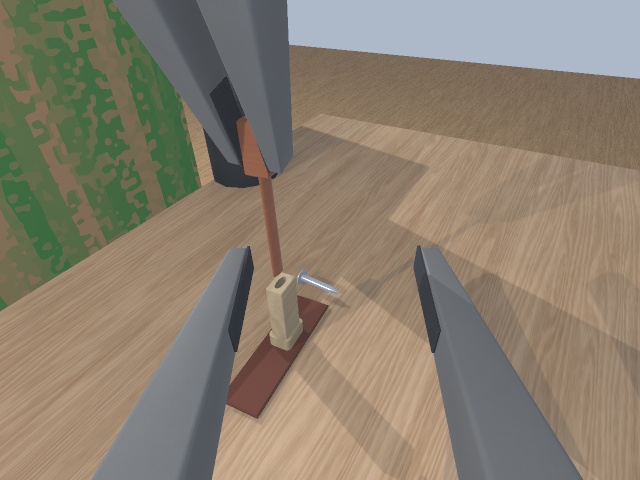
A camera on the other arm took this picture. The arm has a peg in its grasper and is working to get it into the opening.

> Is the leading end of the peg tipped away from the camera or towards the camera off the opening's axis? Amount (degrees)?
Towards, 3.4°

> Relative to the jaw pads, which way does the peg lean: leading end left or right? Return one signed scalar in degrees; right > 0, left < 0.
2.6

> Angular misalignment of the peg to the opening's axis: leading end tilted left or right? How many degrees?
Right, 0.7°

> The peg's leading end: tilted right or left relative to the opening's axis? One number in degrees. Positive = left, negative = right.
-0.7

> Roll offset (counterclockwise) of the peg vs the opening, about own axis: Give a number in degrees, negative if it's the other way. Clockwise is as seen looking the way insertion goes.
0.0

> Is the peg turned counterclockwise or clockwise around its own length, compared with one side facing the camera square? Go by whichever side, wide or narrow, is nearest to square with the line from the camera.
Clockwise

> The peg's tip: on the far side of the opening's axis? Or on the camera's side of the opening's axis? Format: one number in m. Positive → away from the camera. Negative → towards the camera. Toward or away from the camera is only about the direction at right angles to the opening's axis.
0.0006

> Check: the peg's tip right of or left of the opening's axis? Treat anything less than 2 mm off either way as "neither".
neither

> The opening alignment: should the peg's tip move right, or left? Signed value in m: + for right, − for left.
0.0008

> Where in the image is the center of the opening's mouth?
[280, 282]

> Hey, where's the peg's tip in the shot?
[278, 272]

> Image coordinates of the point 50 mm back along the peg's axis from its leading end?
[267, 194]

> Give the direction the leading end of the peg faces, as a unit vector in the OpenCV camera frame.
[0.05, 0.83, 0.55]

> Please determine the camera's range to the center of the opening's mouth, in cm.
24.1 cm

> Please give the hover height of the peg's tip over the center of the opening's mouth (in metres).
0.0075 m

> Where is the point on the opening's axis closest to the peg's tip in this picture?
[279, 272]

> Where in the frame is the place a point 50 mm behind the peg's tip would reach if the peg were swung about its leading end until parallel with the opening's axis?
[268, 197]

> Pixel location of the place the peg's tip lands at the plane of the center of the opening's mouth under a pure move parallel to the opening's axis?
[279, 281]
